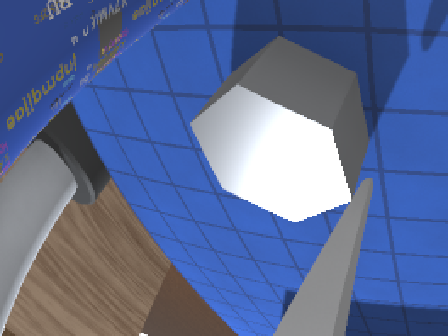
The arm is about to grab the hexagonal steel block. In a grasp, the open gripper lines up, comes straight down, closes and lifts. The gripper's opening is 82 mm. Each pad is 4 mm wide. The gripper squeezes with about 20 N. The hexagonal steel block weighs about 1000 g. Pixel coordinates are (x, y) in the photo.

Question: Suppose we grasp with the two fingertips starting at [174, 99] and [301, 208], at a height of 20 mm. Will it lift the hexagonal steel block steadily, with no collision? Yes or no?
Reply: No
